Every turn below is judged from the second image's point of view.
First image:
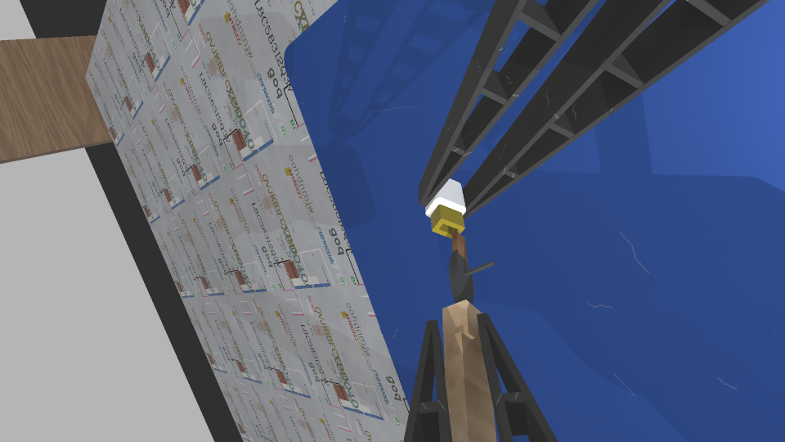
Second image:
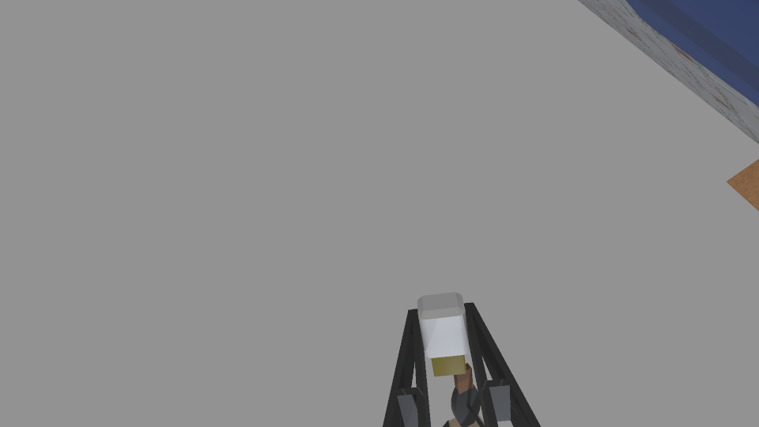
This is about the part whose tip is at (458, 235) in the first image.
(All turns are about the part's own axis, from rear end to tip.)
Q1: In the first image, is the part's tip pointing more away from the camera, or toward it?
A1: Away
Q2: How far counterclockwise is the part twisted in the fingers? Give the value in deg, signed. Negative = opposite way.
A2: -28.9
